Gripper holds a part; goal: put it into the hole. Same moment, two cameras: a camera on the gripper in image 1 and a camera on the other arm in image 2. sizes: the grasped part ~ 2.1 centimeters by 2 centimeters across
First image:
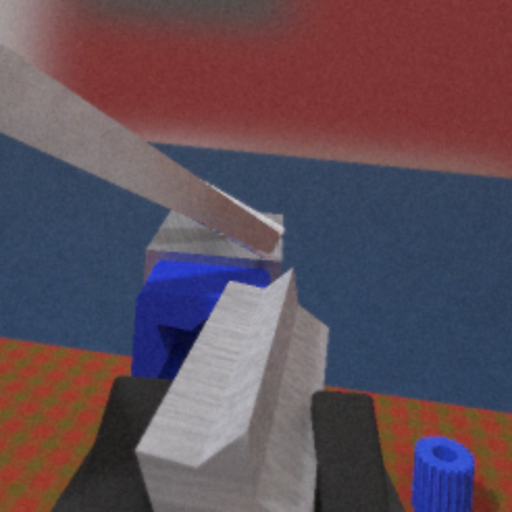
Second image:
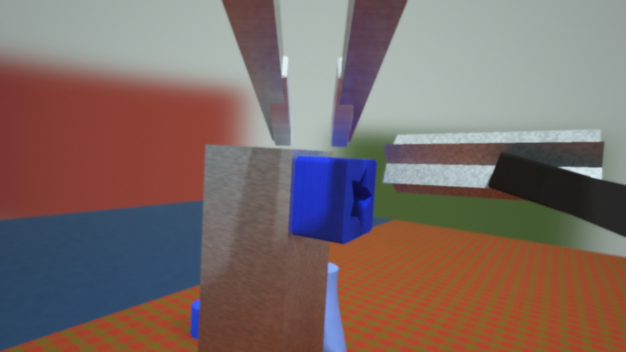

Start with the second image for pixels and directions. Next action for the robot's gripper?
Swing the part's rear end 2 degrees down in the image and 6 degrees away from the camera, pivoting on its tip. Move the part 13 mm down in the image and 14 mm toward the camera. Then slide it straight in.
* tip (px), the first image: [271, 320]
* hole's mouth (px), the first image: [198, 360]
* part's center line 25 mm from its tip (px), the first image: [253, 380]
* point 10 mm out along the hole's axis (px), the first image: [190, 387]
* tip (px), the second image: [393, 163]
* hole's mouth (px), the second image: [360, 198]
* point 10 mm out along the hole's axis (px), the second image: [390, 202]
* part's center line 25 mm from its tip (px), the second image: [467, 165]
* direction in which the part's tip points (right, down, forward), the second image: [-0.83, -0.04, 0.56]
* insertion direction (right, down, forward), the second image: [-0.88, -0.08, 0.48]
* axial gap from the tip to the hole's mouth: 6 mm
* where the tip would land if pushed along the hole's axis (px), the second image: [377, 162]
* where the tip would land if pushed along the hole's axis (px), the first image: [272, 307]
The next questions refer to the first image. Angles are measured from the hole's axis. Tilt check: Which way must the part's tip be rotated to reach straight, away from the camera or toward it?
The tip must be rotated 2° toward the camera.
